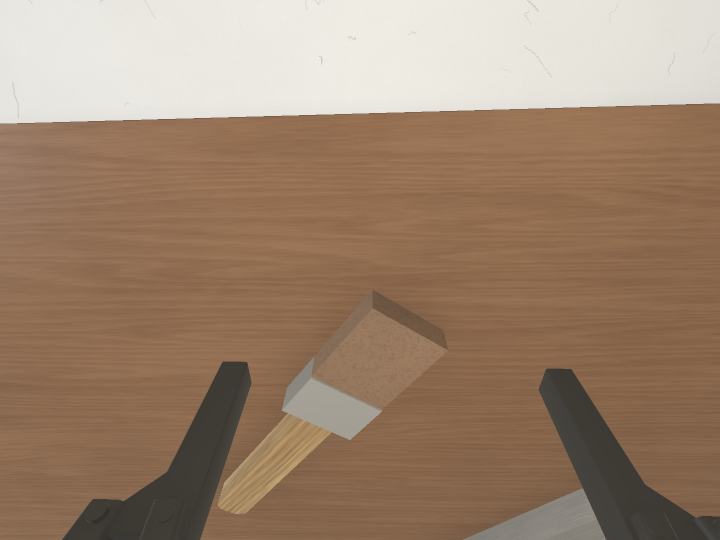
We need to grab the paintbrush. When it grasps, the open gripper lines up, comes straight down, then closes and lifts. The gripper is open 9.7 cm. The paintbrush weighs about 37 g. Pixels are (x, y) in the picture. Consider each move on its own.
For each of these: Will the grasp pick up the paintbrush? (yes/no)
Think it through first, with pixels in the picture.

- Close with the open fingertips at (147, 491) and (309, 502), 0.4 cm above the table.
Way in: clear.
The fingers overlap it by 0.8 cm from their tips.
They meet a corner or a slope.
That's too steep for friction to hold.
Answer: no

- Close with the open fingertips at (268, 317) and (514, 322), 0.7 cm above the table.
Way in: clear.
The fingers overlap it by 0.5 cm from their tips.
They meet a corner or a slope.
That's too steep for friction to hold.
Answer: no

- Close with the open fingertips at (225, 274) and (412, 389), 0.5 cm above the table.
Way in: clear.
The fingers overlap it by 0.7 cm from their tips.
Width at the pads: 4.0 cm
Once gripped, the pads press on it about 15° from head-on.
Weight: about 37 g
Center of mass: (316, 415), 4.3 cm horizontally from the middle of where it's gripped
The pads can hold that.
Answer: yes
